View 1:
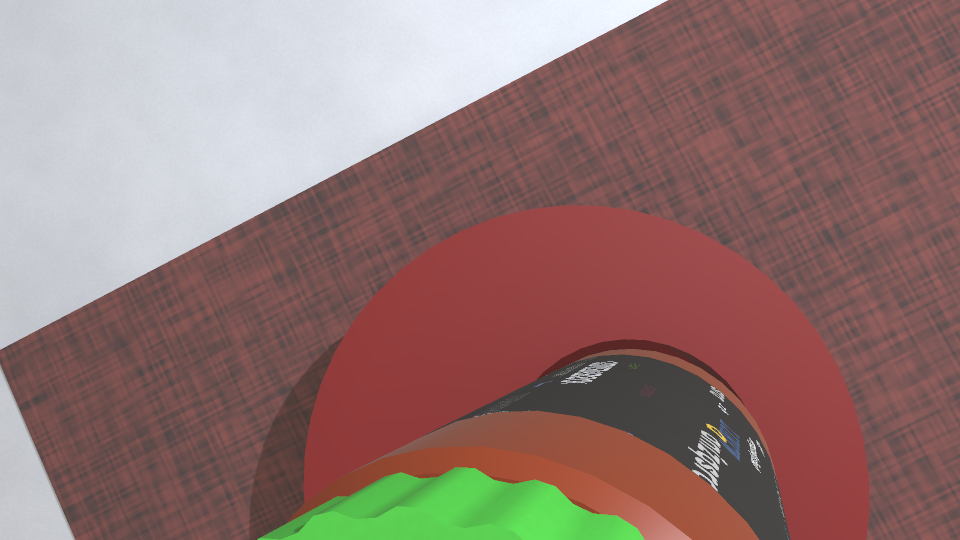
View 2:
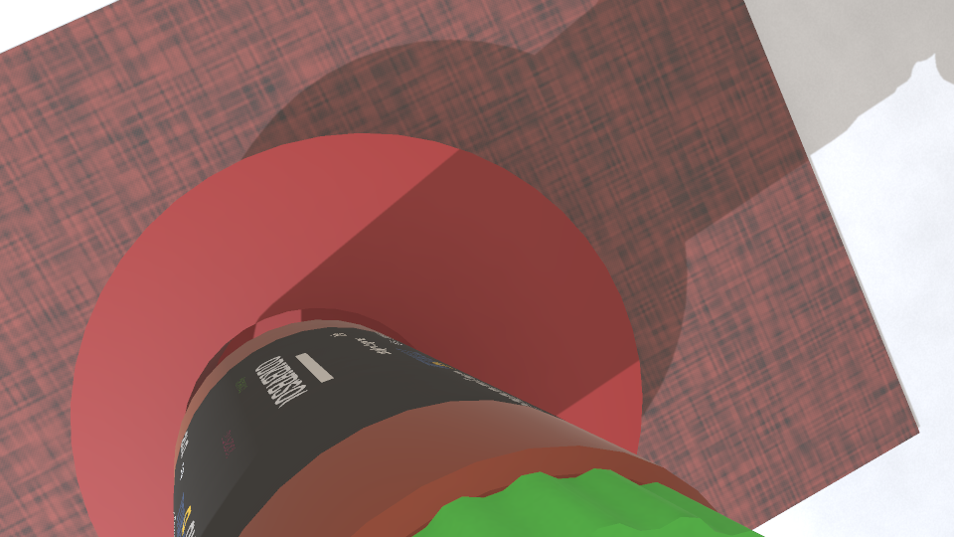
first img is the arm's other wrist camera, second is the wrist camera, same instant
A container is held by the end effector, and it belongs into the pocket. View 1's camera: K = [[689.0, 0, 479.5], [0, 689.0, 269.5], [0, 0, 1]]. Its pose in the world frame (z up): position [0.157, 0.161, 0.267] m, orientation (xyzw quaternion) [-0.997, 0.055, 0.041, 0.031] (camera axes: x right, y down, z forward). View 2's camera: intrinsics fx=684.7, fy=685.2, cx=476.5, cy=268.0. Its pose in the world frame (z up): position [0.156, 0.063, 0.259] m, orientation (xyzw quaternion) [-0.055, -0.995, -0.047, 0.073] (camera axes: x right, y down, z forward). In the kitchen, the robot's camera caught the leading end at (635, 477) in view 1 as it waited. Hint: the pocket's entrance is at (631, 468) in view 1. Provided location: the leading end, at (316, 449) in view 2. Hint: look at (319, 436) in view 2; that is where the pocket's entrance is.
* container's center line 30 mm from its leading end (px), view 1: (615, 518)
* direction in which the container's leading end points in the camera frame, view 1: [0.34, 0.02, 0.94]
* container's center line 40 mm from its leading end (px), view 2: (358, 511)
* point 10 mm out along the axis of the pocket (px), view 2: (315, 450)
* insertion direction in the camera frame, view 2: [-0.15, -0.09, 0.98]
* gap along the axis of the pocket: 9.2 mm
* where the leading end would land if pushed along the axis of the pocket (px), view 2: (319, 436)
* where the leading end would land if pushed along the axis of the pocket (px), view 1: (630, 469)
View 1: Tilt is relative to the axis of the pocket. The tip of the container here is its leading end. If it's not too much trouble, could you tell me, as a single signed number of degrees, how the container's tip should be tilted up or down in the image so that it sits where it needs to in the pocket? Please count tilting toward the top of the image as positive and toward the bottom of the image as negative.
-2.0°
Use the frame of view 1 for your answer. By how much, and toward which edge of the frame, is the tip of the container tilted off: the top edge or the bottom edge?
2.0° toward the top edge
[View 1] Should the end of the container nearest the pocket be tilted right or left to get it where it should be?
left
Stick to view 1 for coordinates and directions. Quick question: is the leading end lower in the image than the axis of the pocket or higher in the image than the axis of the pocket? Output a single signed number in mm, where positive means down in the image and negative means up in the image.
+0.2
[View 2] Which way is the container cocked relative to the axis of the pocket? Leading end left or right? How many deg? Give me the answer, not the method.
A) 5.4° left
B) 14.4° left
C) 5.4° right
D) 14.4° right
B
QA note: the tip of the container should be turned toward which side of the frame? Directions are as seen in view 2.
Right
